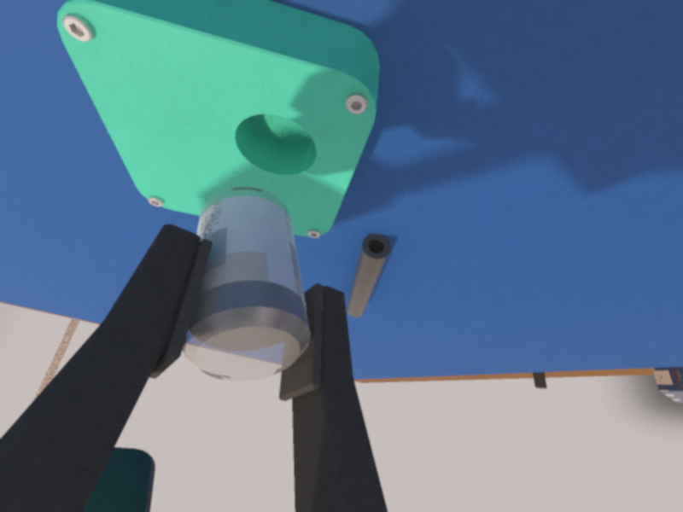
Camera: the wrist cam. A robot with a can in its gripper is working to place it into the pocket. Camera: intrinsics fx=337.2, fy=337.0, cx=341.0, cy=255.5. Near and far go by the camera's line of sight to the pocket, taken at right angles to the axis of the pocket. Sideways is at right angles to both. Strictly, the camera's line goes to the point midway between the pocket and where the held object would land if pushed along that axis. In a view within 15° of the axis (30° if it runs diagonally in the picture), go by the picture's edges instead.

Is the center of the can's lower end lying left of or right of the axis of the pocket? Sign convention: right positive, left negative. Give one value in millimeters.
-2.6

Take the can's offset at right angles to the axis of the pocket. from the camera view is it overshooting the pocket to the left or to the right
to the left

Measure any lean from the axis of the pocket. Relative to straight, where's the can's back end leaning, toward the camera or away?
It's leaning toward the camera.

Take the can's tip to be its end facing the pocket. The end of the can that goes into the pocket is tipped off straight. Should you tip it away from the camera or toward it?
toward

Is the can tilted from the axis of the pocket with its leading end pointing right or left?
left

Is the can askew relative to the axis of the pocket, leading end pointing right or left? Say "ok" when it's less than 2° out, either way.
left

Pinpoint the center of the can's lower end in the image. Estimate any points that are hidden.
(246, 219)

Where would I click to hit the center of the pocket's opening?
(276, 147)

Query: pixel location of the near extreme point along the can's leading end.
(251, 190)

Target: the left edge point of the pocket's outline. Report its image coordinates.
(235, 134)

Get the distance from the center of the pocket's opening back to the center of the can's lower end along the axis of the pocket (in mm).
23.5

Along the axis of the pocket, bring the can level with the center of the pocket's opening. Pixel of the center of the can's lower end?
(266, 144)

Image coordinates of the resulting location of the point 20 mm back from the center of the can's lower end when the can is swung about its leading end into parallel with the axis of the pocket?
(224, 300)
